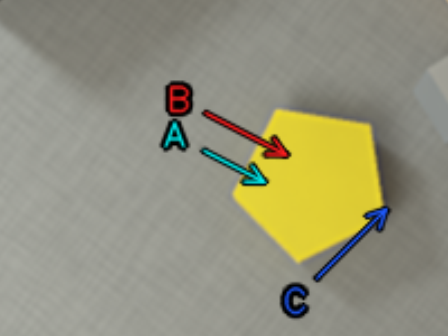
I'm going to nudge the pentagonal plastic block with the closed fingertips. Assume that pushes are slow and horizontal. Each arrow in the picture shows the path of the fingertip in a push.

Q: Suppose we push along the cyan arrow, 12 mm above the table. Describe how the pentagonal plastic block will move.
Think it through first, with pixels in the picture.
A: The push goes from (203, 150) to (264, 181).
In the picture, it goes mostly right.
The center of mass is at (311, 184).
The push's line passes below the center of mass.
Pushing right, below the center of mass, turns it counterclockwise.
Answer: It slides, and turns counterclockwise by about 15° (seen from above).
